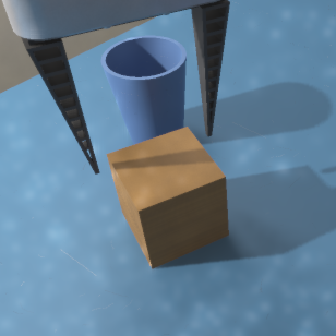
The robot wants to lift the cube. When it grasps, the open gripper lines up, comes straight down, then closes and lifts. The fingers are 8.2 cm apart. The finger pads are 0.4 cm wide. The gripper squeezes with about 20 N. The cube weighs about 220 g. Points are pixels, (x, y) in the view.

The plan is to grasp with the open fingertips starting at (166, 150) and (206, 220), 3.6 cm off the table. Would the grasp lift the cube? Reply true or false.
true
